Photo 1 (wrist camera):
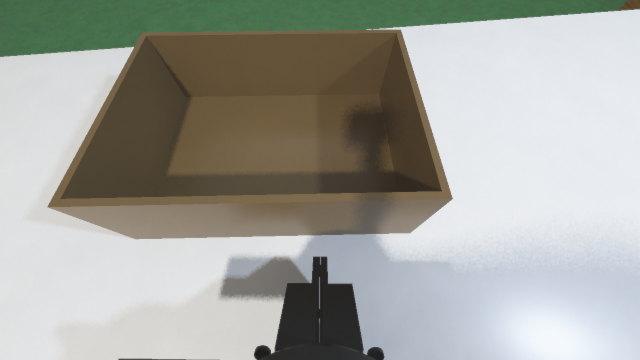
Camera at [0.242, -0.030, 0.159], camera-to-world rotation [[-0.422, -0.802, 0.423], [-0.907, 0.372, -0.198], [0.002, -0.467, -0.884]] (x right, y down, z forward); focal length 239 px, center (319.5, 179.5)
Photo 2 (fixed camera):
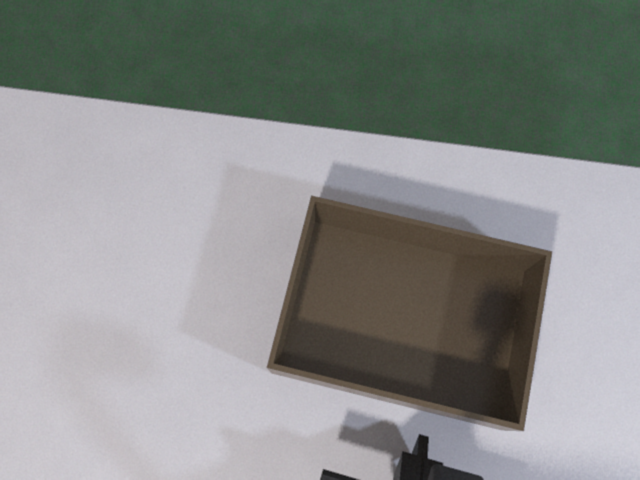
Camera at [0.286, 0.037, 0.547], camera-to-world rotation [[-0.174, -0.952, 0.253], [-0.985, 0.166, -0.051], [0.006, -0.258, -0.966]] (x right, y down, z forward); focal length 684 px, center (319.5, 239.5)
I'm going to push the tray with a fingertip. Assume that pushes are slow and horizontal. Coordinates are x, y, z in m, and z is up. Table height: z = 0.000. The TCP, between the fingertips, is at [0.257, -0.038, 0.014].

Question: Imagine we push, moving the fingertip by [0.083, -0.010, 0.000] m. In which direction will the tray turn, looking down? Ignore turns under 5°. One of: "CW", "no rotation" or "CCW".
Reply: no rotation

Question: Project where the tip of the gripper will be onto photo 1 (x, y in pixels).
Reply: [283, 156]

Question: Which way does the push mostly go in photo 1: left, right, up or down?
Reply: up

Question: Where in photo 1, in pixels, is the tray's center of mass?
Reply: [275, 138]

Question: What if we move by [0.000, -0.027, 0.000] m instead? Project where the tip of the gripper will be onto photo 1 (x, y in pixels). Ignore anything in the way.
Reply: [361, 251]

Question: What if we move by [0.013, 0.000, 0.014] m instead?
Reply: [309, 245]

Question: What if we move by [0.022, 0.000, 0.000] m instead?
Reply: [304, 236]
